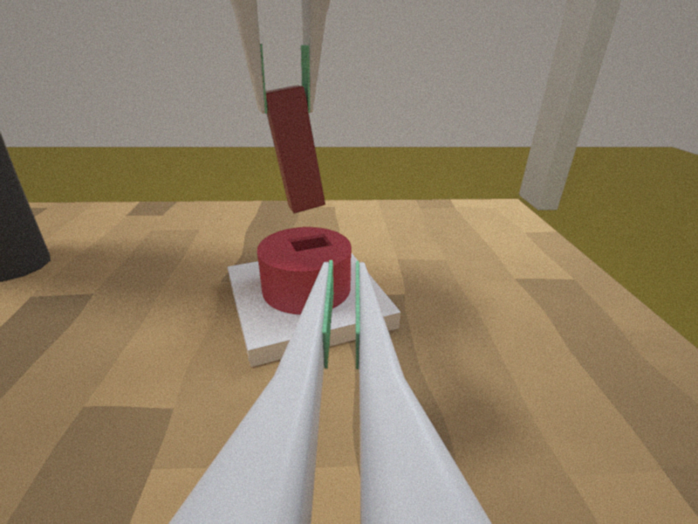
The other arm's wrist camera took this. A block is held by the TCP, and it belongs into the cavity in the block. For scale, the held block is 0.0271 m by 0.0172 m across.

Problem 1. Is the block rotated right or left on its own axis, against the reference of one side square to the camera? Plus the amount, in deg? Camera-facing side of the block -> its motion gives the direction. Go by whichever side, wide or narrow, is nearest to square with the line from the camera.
right, 11°
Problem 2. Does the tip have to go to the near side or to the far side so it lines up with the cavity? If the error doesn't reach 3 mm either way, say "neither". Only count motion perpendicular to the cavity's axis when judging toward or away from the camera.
far side
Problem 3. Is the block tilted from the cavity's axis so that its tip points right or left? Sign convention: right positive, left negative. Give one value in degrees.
9
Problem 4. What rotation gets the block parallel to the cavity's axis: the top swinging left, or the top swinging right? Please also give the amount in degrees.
right, 9°
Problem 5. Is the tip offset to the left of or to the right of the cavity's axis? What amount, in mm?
left, 1 mm
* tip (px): (307, 206)
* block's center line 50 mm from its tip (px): (293, 144)
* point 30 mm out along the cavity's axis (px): (308, 210)
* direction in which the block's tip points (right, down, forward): [0.14, 0.86, 0.50]
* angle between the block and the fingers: 10°
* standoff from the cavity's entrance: 35 mm
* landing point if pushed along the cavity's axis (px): (308, 244)
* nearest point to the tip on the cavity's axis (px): (308, 204)
